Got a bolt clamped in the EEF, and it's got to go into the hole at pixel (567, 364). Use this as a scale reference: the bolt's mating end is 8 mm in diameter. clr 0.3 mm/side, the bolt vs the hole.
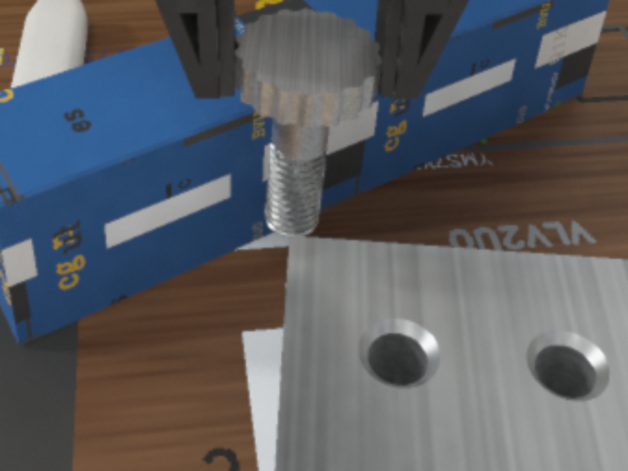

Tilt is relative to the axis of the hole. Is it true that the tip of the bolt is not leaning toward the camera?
No

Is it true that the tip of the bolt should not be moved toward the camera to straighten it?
Yes

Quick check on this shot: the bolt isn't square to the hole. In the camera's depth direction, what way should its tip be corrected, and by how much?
Away from the camera, 2°

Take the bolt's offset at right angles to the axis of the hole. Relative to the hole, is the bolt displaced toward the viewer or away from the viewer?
Away from the viewer

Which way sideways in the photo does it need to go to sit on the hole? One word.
right
